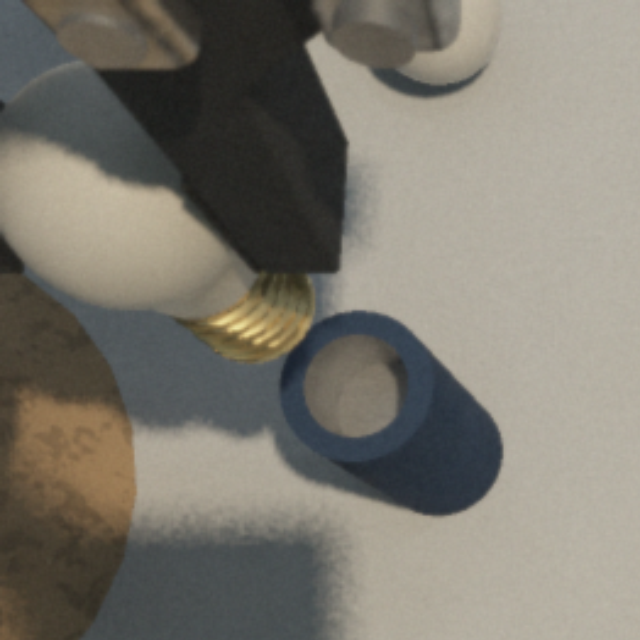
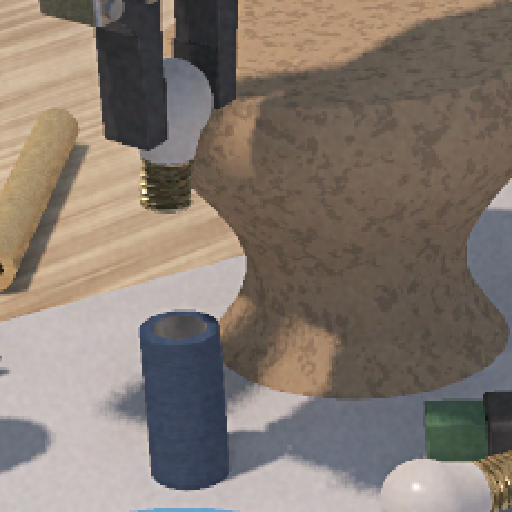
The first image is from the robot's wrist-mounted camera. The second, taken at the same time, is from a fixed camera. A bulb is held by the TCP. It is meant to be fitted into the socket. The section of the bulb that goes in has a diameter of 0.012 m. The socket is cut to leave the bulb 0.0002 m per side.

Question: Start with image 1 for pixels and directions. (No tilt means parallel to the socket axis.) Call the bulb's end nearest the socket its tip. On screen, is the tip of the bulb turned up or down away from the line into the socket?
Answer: down
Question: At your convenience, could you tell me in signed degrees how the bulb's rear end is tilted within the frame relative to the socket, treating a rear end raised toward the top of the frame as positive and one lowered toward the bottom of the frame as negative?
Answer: +4.5°
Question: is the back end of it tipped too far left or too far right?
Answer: left
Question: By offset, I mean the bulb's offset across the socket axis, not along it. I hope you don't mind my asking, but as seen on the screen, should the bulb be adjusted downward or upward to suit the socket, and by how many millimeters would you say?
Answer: Upward, 0.7 mm
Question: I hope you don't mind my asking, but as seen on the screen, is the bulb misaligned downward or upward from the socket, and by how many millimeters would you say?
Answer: Downward, 0.7 mm
